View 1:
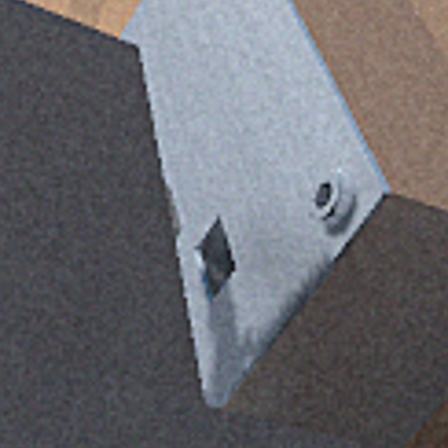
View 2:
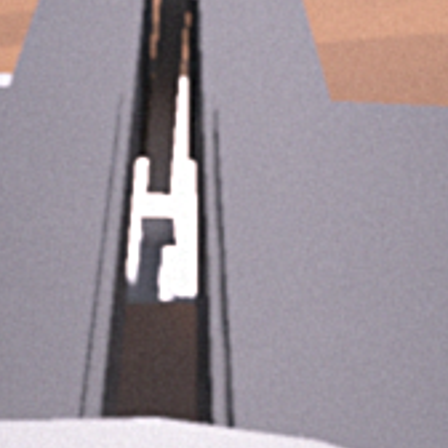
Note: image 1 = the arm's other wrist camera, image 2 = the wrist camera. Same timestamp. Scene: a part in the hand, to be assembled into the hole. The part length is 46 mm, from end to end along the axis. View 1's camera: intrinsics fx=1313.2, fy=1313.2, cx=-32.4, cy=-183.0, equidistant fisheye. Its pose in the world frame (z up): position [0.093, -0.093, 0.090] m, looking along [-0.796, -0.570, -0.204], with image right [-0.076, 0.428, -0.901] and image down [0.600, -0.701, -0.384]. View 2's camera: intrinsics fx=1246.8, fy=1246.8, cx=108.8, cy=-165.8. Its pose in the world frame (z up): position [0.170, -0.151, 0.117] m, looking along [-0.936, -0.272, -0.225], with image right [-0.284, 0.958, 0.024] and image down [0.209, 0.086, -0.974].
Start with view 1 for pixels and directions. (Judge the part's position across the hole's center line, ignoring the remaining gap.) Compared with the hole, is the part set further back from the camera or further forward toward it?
Further back
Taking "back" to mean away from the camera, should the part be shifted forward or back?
forward
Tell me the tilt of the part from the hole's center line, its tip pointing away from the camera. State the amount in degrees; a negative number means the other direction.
3
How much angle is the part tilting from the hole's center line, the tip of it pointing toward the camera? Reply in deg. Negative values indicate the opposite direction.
-3
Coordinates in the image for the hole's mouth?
[214, 259]
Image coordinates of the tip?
[165, 220]
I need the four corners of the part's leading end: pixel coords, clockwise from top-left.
[169, 184], [182, 231], [161, 256], [150, 209]
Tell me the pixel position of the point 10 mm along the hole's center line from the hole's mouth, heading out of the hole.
[132, 233]
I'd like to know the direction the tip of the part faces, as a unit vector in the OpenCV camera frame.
[0.88, 0.39, 0.26]
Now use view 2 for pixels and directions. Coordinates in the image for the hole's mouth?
[158, 231]
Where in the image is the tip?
[158, 182]
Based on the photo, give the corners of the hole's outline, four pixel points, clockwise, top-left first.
[141, 216], [173, 216], [176, 246], [142, 245]
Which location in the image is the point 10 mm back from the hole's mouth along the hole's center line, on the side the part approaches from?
[160, 165]
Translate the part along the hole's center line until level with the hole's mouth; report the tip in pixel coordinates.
[157, 215]
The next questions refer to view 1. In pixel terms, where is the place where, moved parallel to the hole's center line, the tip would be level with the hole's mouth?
[207, 233]
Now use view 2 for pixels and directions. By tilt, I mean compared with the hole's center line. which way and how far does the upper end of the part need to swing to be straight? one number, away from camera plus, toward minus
+3°
